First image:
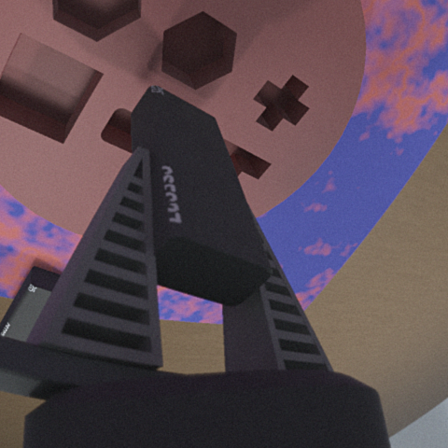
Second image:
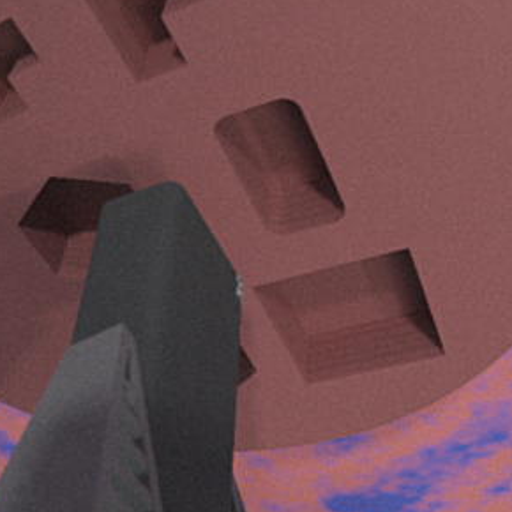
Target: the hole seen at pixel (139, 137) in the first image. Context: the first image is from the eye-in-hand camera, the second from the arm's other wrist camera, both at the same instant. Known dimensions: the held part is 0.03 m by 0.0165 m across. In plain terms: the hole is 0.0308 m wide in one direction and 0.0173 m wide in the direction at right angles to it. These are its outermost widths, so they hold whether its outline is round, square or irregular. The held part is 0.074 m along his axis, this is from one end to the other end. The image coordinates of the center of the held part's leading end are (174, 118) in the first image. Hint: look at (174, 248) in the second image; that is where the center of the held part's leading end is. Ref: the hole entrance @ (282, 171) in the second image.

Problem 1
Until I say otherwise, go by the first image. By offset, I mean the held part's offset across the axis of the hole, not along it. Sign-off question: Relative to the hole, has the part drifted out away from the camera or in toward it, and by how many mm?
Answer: In toward the camera, 14.5 mm

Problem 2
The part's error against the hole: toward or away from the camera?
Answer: Toward

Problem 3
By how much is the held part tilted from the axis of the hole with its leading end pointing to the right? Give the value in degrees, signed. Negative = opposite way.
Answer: 2

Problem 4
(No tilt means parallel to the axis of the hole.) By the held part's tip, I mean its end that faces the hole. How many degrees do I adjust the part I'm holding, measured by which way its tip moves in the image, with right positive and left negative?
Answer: -2°

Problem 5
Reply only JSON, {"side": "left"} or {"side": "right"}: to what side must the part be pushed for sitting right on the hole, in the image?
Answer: {"side": "left"}

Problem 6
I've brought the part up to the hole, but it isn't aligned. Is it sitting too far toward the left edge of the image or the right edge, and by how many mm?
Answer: The right edge, 14.6 mm

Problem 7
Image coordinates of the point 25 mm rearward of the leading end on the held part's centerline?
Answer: (182, 156)

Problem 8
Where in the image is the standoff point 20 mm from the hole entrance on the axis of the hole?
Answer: (143, 164)

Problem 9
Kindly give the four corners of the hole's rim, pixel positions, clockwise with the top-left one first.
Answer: (117, 105), (181, 136), (159, 166), (97, 138)

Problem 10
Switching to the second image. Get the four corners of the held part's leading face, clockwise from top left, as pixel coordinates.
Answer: (95, 205), (177, 175), (247, 289), (172, 310)

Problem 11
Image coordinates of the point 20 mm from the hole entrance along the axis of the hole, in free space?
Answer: (279, 238)

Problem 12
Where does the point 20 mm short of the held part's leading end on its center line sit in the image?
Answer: (164, 328)

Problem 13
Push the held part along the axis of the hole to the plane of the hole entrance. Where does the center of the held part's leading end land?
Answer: (184, 197)

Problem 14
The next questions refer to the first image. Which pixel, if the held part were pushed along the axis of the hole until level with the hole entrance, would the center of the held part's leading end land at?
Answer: (168, 99)

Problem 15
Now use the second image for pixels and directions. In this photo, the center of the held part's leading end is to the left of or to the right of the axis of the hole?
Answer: Left
